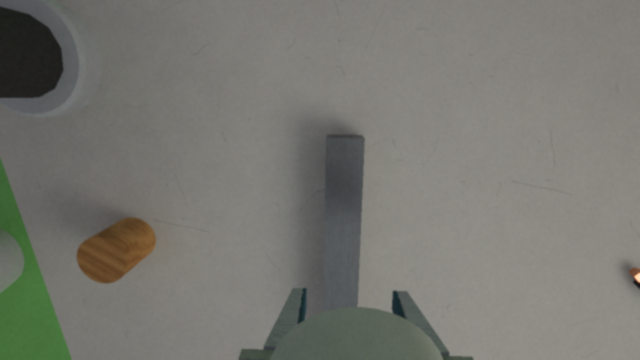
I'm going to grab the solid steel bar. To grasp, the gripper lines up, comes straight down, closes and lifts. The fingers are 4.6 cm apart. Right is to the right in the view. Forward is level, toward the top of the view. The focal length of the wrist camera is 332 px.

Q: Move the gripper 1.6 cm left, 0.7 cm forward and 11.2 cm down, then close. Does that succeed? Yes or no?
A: No

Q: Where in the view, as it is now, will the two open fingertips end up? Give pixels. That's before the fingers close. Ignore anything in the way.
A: (298, 214) and (351, 215)

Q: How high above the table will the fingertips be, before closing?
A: -0.1 cm

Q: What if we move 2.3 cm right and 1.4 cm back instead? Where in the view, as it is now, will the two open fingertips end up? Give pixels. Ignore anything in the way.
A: (348, 320) and (433, 322)

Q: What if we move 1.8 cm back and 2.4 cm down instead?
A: (310, 299) and (383, 302)

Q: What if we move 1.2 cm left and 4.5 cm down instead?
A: (294, 257) and (362, 259)

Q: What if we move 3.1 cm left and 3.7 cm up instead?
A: (228, 345) and (333, 348)

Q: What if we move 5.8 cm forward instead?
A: (305, 194) and (398, 195)

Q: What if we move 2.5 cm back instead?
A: (307, 337) and (389, 340)
